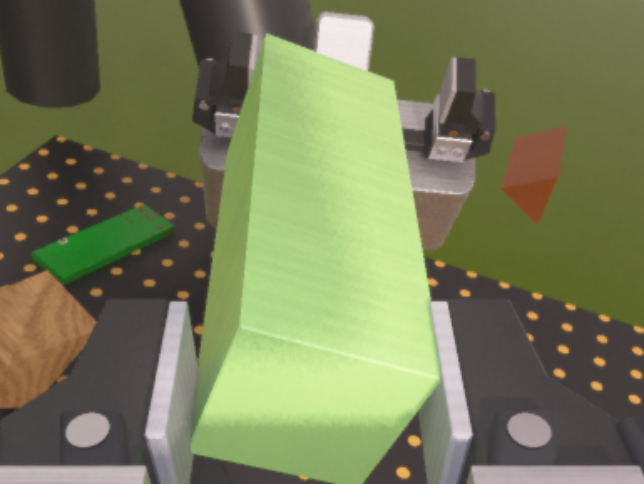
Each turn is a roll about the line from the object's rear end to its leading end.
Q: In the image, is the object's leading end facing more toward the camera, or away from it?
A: Away

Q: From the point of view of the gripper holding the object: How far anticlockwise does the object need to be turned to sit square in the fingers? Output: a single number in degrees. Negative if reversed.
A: 21
